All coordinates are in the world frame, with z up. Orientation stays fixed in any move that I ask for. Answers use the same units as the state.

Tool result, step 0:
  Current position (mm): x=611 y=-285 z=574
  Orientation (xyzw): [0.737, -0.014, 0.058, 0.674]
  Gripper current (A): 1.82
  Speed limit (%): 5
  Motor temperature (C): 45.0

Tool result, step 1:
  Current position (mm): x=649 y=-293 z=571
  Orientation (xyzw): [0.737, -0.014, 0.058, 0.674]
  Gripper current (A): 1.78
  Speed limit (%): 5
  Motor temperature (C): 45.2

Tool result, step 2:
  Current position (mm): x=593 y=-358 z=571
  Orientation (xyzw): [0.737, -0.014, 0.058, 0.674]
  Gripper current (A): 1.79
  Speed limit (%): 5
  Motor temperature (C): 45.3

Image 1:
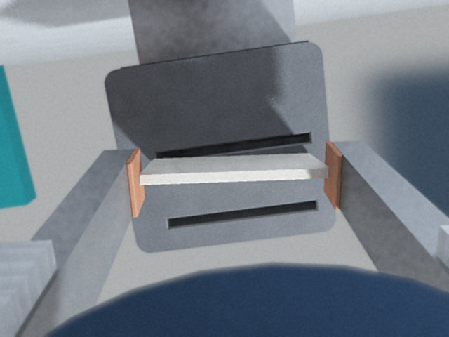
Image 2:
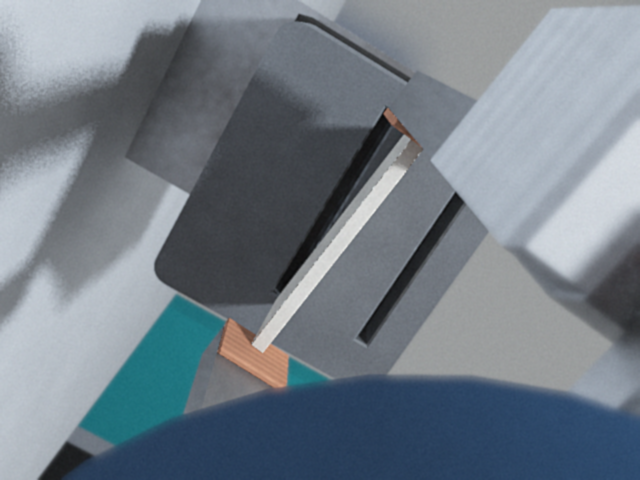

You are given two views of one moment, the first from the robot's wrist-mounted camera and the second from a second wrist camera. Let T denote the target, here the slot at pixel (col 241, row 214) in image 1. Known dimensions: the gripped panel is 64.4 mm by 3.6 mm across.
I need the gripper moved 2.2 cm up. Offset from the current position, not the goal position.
x=0 y=0 z=22
